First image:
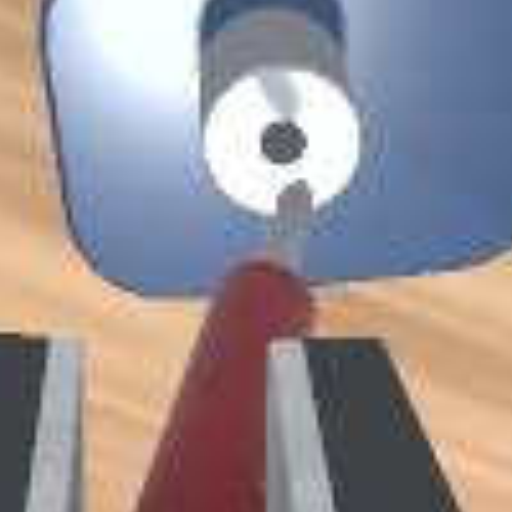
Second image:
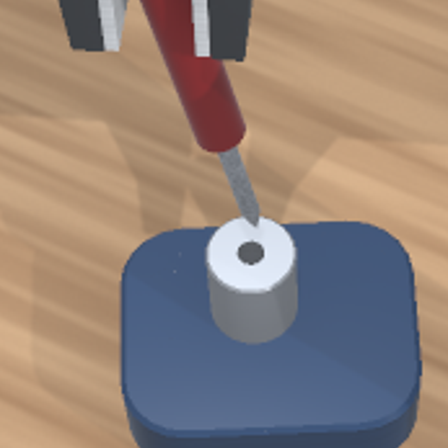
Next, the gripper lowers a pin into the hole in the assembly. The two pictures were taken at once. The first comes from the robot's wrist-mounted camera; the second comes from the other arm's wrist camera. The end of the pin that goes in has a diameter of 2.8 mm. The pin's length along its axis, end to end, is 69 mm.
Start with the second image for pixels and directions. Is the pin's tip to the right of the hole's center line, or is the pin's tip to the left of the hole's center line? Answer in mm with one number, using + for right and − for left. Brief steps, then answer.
Tip at [256, 226], hole at [250, 252]
Gap along the axis ≈ 7.6 mm
Pushed straight in, it lands at [257, 253]
Its miss has a component of 6.9 px right
Scale that way ≈ 6.74 px/mm
Offset = 6.9 / 6.74 = 1.0 mm
Answer: 1.0

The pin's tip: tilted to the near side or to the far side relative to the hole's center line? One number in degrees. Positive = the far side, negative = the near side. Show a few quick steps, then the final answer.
Tip at [256, 226]
30 mm back along its center line: [209, 102]
If it were straight, that would be at [249, 107]
The difference has a component of 8.9 px to the far side
At about 6.31 px/mm, that's 8.9 / 6.31 = 1.4 mm
Its tail end leans asin(1.4 / 30) = 3° that way, so its tip points to the near side
Answer: -3

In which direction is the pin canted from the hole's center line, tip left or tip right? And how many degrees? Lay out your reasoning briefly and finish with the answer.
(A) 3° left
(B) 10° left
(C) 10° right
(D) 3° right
Tip at [256, 226]
30 mm back along its center line: [209, 102]
If it were straight, that would be at [249, 107]
The difference has a component of 40.1 px left
At about 7.69 px/mm, that's 40.1 / 7.69 = 5.2 mm
Its tail end leans asin(5.2 / 30) = 10° that way, so its tip points right
Answer: C

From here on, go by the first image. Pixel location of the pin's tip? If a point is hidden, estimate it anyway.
[301, 179]

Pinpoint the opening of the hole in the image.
[282, 142]

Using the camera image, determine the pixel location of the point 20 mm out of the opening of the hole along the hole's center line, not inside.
[300, 246]

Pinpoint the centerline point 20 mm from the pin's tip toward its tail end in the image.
[270, 287]

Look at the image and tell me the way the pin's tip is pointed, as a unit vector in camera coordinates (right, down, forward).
[0.20, -0.25, 0.95]

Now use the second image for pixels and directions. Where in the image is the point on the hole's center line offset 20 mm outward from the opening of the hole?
[246, 180]

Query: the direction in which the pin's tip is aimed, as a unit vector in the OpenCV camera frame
[0.21, 0.48, 0.85]

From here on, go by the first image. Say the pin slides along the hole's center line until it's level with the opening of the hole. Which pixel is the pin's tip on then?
[295, 143]
